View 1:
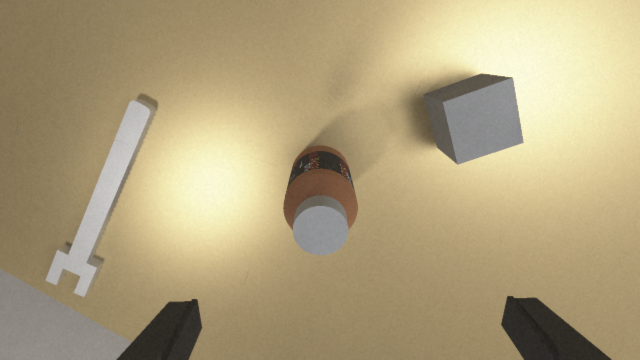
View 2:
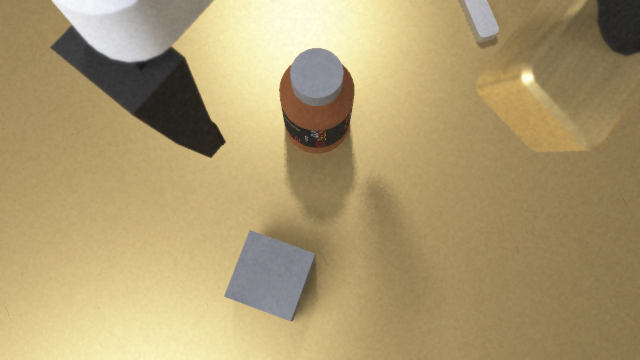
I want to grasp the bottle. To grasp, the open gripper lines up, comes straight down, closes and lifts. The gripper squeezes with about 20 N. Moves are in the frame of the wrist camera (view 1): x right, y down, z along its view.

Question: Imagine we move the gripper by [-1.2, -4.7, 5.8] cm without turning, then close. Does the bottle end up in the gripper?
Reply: No

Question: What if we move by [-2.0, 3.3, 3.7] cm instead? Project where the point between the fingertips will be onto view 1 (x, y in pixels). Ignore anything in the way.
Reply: [301, 352]

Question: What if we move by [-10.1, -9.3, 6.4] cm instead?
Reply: [153, 94]

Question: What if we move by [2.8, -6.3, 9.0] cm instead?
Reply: [383, 153]

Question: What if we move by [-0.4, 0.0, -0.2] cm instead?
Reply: [339, 313]

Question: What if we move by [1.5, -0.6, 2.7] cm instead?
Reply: [379, 273]

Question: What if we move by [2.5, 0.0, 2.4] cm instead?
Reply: [404, 290]

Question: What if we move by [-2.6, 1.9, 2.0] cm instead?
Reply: [285, 339]
